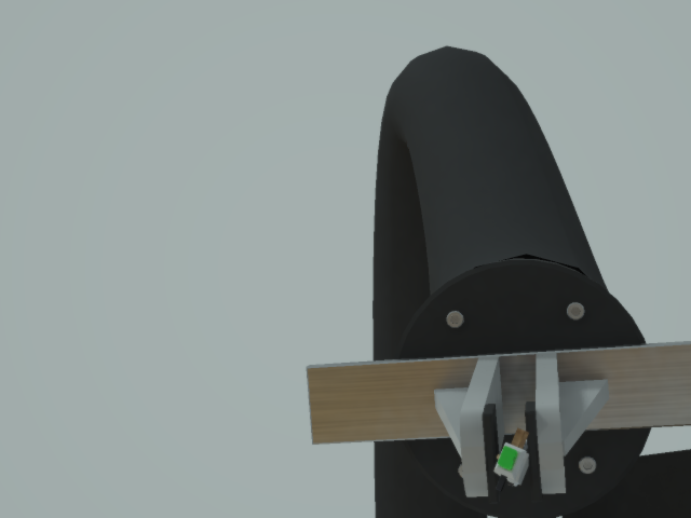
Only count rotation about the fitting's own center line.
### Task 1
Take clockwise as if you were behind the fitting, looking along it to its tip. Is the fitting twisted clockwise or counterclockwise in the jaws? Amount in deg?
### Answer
26 degrees counterclockwise
